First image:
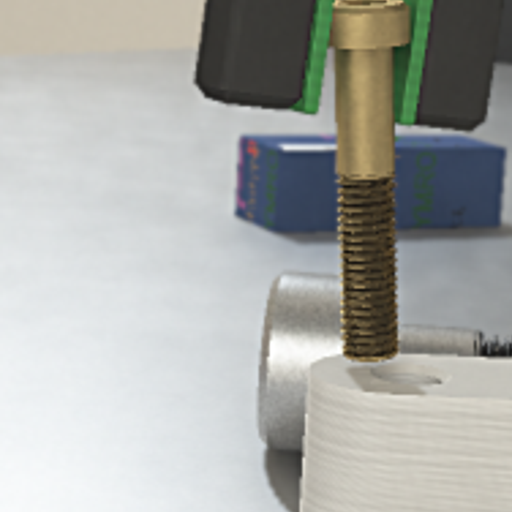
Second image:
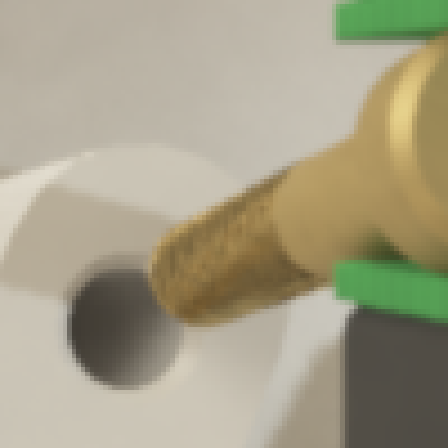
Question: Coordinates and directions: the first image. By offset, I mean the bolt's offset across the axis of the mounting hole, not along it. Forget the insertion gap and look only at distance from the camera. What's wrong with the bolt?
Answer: Too far from the camera.
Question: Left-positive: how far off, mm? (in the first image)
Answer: 6 mm
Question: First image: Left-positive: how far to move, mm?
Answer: -6 mm
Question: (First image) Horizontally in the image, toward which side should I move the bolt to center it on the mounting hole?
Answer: The right.
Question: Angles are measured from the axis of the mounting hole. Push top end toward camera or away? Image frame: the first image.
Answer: away
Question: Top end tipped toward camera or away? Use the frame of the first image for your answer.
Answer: toward
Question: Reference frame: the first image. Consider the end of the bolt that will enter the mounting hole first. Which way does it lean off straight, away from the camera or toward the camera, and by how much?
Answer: Away from the camera, 4.0°
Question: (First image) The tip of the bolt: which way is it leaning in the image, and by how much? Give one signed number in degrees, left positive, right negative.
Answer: -5.0°
